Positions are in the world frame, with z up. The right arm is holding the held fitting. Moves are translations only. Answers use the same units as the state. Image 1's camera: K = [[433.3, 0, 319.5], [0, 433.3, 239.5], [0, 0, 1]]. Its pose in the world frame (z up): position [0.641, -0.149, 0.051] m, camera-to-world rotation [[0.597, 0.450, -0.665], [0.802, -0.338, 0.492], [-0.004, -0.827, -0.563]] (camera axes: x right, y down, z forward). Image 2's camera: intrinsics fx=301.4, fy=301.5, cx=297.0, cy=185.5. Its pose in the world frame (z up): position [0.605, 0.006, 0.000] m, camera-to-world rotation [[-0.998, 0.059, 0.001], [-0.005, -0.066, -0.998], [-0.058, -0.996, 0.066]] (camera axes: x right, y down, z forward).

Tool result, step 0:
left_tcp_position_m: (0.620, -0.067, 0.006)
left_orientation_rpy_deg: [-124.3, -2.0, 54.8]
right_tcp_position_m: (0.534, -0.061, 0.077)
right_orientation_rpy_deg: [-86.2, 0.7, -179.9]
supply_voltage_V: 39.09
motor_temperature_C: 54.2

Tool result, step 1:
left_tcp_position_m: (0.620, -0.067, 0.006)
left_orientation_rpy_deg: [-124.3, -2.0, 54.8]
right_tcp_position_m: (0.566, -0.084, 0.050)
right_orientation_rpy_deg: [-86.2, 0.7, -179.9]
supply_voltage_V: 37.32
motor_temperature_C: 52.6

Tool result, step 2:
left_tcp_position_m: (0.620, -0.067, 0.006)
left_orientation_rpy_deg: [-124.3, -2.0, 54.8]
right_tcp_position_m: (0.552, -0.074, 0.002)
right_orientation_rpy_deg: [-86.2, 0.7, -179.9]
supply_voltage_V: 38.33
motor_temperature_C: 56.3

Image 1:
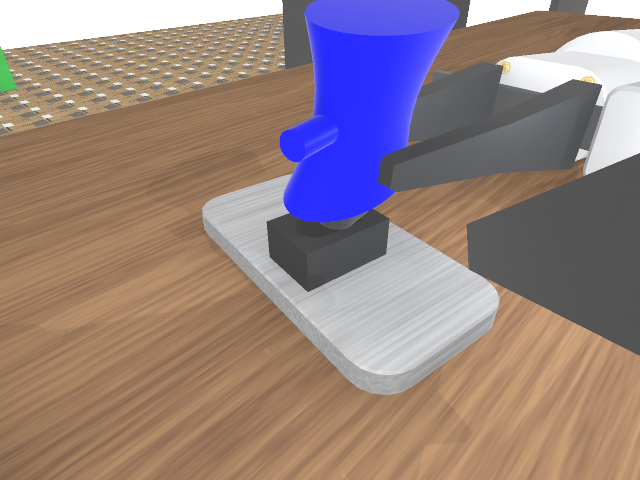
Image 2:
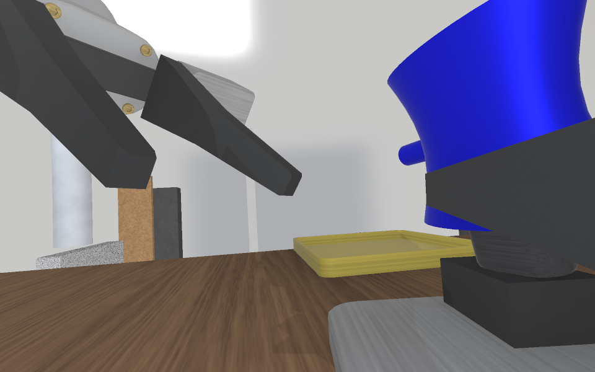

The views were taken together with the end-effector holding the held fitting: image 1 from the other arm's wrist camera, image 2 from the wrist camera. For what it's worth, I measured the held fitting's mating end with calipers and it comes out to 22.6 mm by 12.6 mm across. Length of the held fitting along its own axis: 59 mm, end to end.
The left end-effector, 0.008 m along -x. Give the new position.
(0.612, -0.067, 0.006)
